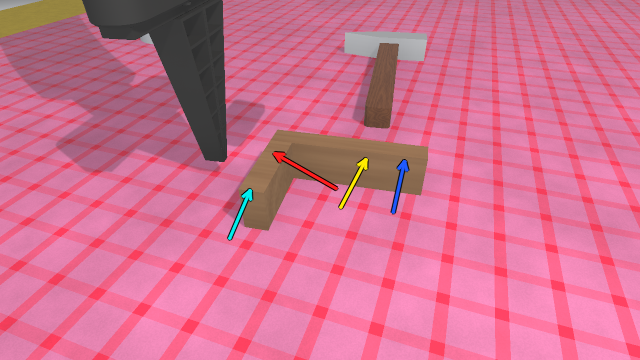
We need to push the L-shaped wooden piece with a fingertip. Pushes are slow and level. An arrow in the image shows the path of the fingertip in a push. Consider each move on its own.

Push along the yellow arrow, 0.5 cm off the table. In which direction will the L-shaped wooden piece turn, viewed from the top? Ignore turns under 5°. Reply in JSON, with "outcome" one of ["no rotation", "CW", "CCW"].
{"outcome": "CCW"}

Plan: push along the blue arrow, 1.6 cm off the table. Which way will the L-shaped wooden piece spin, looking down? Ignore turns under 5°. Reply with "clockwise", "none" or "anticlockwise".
anticlockwise
